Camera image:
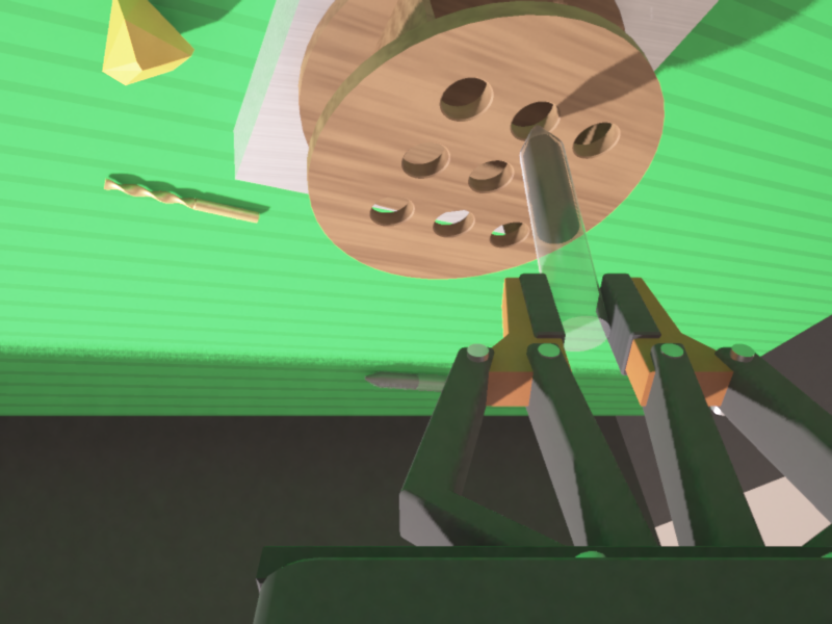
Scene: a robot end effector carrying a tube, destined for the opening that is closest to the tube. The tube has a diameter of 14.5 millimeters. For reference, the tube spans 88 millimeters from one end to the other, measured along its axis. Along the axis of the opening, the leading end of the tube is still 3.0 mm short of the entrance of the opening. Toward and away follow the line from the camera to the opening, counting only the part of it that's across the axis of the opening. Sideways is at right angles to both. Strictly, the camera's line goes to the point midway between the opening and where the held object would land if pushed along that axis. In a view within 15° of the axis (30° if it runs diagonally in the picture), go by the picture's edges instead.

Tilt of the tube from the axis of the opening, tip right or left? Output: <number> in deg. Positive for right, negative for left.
5.0
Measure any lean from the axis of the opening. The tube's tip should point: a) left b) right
a
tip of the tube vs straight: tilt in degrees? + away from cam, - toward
+12.3°
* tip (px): (537, 130)
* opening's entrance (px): (535, 121)
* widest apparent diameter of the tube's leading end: 11 px
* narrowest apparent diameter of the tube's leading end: 9 px
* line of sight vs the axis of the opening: 46.7°
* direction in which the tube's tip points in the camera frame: [0.00, -0.77, 0.64]
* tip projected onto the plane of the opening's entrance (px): (534, 123)
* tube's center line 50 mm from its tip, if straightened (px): (581, 247)
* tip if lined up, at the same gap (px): (537, 128)
